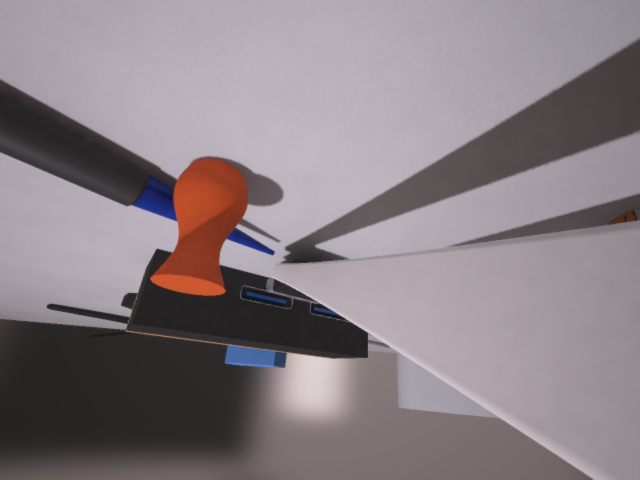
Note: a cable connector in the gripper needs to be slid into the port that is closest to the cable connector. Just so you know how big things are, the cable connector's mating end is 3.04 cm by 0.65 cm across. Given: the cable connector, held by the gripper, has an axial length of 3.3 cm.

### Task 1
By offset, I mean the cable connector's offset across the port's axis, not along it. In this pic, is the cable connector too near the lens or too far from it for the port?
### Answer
Too far
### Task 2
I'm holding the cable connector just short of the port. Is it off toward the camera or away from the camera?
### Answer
It's off away from the camera.
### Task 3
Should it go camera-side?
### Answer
Yes.
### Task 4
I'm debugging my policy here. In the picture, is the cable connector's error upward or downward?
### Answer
Downward
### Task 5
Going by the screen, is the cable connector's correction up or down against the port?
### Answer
The correction is up on the screen.
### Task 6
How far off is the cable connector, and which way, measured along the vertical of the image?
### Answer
1.9 mm toward the bottom
